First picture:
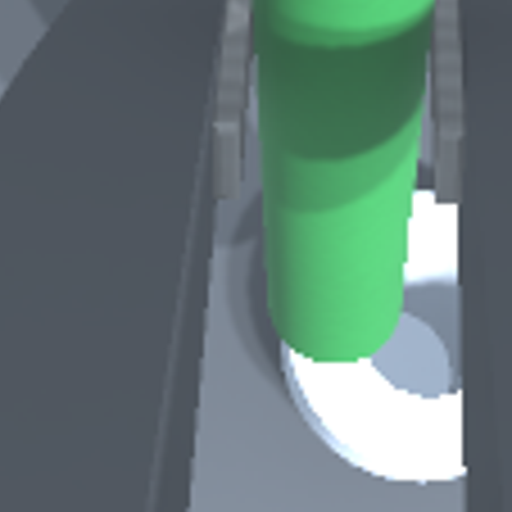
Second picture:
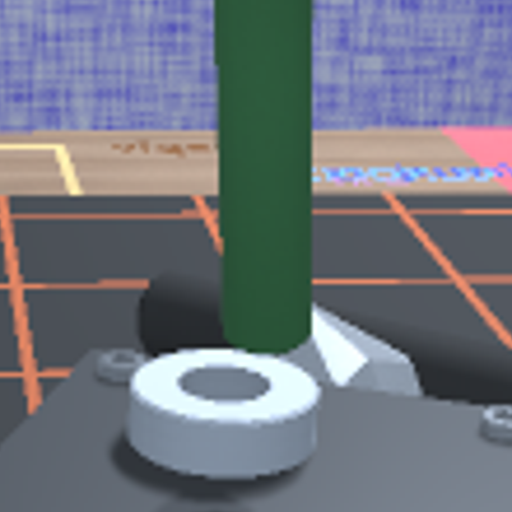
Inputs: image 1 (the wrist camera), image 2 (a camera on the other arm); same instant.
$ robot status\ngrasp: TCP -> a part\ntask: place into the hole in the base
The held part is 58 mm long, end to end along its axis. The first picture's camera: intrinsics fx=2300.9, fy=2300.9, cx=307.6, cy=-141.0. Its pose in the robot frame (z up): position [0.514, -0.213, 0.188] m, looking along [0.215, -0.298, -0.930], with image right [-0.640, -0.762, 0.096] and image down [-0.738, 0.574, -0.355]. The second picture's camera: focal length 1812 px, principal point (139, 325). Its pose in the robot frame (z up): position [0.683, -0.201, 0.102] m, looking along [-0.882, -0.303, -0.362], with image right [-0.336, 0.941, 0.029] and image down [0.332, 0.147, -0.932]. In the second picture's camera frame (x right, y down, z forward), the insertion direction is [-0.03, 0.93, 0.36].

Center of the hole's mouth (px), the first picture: (428, 327)
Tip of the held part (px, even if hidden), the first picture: (334, 303)
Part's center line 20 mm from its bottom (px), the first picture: (337, 193)
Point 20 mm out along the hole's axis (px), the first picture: (476, 272)
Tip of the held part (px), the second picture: (267, 337)
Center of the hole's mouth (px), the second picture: (224, 383)
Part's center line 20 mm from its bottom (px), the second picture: (265, 151)
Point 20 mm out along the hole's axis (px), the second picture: (233, 196)
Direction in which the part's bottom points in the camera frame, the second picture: [0.05, 0.86, 0.50]
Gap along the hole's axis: 7.7 mm
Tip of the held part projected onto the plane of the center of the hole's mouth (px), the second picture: (263, 409)
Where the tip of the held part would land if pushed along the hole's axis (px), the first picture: (322, 323)
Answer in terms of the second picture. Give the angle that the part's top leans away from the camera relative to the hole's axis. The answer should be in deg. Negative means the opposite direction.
-9
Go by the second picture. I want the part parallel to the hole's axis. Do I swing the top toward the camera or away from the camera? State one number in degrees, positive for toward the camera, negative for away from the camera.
-9
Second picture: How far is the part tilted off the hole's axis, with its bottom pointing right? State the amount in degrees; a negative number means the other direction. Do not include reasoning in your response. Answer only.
4
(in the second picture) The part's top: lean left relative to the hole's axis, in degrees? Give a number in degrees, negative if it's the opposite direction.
4
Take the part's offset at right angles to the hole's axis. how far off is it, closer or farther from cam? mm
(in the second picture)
closer, 6.1 mm
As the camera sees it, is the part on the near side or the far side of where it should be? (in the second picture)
the near side
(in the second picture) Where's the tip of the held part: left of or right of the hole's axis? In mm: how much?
4.0 mm right
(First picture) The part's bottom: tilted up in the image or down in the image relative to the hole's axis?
Down
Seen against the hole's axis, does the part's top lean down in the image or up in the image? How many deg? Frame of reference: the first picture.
8° up
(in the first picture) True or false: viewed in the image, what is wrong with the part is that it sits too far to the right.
False
